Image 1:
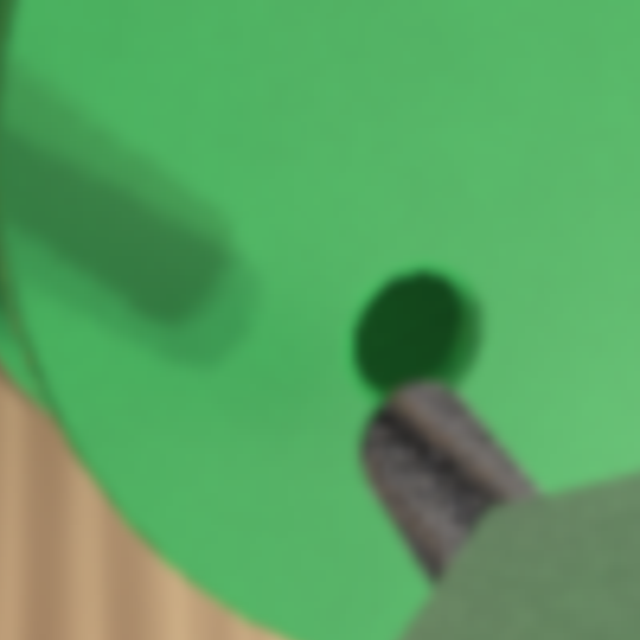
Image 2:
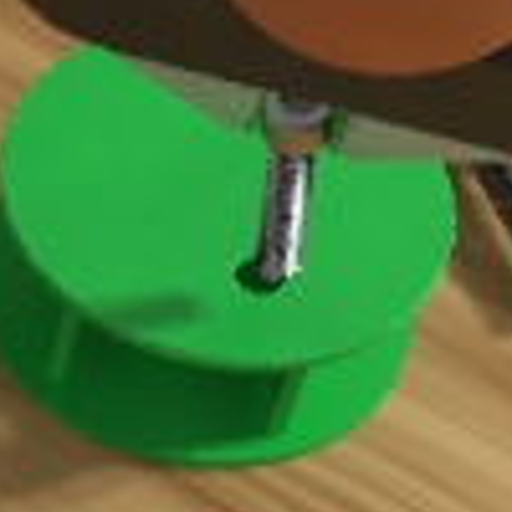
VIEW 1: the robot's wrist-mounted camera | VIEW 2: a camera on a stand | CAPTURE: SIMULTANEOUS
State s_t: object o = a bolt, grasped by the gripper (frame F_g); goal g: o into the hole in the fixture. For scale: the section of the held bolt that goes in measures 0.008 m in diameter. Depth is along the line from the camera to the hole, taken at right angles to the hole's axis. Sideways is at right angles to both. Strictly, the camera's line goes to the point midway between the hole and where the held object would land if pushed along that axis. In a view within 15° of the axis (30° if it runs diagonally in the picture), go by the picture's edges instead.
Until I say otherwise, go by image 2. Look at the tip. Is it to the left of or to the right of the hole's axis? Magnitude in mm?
2.4 mm right
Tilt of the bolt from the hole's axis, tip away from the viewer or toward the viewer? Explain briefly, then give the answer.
If it were straight, the bolt would be seen about 43° from end-on
It's seen about 35° from end-on
Its back end leans 43 - 35 = 8° toward the viewer, so its tip points away from the viewer
Answer: away
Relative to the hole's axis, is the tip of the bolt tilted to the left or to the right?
right
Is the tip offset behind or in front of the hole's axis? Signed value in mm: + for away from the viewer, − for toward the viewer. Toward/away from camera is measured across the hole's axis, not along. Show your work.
Image 2: tip at [276, 263], hole at [259, 273]
Image 1: tip at [417, 444], hole at [416, 338]
Let g be the gap along the axis, d the offset away from image 2's camera, and s the offset to the right in image 2
s ≈ 2.4 mm
In image 2 it looks 2.4 mm out along the axis: 0.69 g + 0.73 d = 2.4
In image 1 it looks 5.0 mm across the axis (down is positive): -0.85 d + 0.52 s = 5.0
Solving: g = 8.1 mm, d = -4.4 mm
Answer: -4.4
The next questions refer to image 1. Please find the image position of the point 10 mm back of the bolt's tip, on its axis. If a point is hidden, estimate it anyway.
[457, 498]
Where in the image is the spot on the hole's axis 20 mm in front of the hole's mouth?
[554, 444]
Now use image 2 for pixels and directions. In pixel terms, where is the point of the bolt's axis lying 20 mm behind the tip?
[286, 197]
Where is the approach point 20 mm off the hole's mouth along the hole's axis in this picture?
[285, 198]
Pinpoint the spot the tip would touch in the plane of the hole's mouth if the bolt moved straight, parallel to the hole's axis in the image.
[266, 294]
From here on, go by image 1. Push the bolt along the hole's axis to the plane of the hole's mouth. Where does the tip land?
[366, 399]
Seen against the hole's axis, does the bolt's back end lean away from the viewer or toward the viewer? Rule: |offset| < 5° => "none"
toward
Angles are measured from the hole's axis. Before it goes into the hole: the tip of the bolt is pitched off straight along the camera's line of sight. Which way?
Away from the lens
